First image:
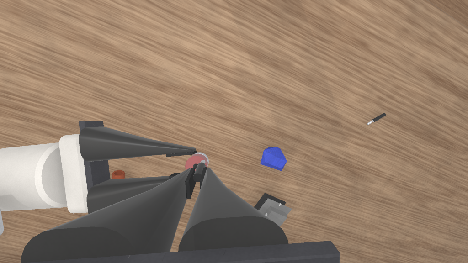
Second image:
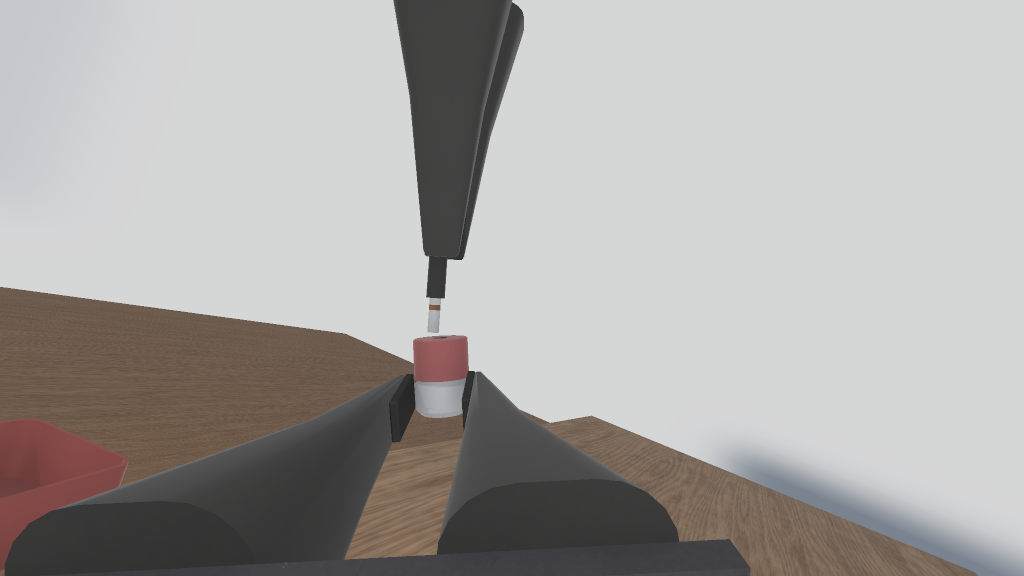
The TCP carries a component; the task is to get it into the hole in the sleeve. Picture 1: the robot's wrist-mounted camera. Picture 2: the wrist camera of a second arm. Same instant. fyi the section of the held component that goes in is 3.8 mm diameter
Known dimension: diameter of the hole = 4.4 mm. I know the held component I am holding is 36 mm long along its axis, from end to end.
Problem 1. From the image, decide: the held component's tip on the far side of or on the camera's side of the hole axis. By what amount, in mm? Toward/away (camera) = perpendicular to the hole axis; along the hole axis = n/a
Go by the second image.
Far side, 6.9 mm

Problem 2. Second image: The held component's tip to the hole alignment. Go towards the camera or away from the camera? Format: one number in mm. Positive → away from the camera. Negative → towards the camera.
-6.9

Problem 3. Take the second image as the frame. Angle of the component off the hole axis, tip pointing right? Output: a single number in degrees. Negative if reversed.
-6

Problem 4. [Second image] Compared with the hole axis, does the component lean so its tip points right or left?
Left

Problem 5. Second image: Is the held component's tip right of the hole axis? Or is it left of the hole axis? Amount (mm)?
Left, 2.3 mm

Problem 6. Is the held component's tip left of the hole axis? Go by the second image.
Yes

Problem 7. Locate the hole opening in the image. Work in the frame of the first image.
(195, 166)

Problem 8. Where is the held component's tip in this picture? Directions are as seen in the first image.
(203, 161)

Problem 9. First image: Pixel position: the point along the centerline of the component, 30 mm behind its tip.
(198, 174)

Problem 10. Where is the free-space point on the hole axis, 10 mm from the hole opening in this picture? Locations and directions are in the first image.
(193, 169)

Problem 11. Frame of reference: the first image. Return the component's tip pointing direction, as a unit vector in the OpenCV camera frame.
[-0.04, -0.14, 0.99]

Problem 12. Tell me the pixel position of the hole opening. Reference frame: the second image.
(440, 337)

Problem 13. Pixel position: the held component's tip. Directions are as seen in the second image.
(433, 332)

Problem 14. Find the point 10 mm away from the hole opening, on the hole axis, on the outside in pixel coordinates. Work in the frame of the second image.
(439, 307)

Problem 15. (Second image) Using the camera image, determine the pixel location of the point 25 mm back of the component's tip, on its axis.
(438, 258)

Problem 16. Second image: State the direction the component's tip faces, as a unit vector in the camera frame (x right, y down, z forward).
[-0.07, 1.00, -0.01]

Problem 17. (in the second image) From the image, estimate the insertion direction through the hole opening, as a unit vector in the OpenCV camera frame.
[0.04, 1.00, -0.01]

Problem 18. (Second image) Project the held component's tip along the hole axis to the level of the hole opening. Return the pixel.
(433, 336)

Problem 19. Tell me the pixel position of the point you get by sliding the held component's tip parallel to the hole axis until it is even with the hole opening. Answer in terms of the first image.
(203, 161)

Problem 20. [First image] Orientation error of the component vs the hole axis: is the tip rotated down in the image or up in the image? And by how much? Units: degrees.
Up, 6°

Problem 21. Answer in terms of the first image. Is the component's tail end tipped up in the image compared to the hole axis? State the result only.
No
